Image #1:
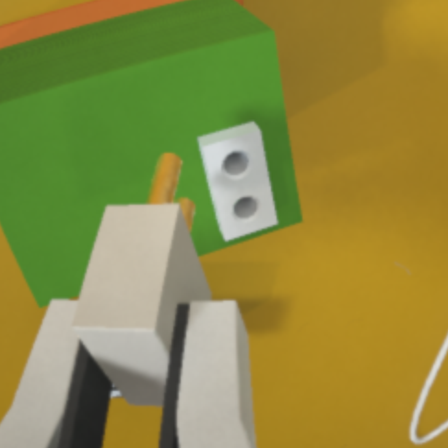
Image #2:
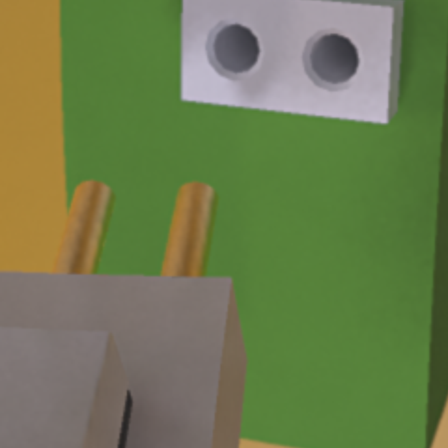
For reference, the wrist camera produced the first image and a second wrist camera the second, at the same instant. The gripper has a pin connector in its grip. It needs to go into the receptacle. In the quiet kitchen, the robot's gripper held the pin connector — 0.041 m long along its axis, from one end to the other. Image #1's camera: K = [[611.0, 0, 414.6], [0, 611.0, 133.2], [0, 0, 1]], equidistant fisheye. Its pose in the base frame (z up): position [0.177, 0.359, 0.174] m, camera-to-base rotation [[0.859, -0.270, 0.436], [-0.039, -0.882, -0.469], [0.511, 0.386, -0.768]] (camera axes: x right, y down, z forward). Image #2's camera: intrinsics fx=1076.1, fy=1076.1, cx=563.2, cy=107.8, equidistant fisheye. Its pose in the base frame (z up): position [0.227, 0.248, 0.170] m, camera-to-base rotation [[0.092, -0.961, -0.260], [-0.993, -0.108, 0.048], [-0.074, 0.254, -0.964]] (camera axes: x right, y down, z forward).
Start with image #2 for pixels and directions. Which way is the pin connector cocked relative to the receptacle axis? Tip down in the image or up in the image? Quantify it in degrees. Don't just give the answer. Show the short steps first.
Tip at [146, 196]
10 mm back along its center line: [130, 263]
If it were straight, that would be at [106, 228]
The difference has a component of 38.6 px down in the image
At about 9.04 px/mm, that's 38.6 / 9.04 = 4.3 mm
Its rear end leans asin(4.3 / 10) = 25° that way, so its tip points up in the image
Answer: Up, 25°
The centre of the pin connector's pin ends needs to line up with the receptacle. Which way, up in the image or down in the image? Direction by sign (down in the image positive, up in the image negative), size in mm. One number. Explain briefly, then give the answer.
Tip at [146, 196], receptacle at [282, 54]
Gap along the axis ≈ 11.6 mm
Pushed straight in, it lands at [186, 165]
Its miss has a component of 113.2 px down in the image
Scale that way ≈ 8.29 px/mm
Offset = 113.2 / 8.29 = 13.7 mm
Answer: -13.7
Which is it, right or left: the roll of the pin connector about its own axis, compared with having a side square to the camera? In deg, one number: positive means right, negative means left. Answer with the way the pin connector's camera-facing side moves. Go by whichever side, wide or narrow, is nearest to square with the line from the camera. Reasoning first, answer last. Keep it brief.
Across its tip, its midline runs from [77, 195] to [217, 197]
Square to the camera, that would run from [76, 178] to [216, 214]
So it's rolled about 19° left
Answer: -19
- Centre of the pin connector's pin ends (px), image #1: [177, 184]
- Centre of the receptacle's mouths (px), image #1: [241, 187]
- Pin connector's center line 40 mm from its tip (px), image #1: [140, 365]
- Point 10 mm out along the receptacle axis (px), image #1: [255, 209]
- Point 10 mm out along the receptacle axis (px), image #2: [252, 74]
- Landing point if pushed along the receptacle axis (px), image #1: [167, 159]
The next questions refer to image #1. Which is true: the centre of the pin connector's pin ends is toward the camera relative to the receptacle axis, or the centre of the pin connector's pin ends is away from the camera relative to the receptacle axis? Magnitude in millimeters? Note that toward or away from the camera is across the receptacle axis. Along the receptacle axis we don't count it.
Toward, 15.0 mm
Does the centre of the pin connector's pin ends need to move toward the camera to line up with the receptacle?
No
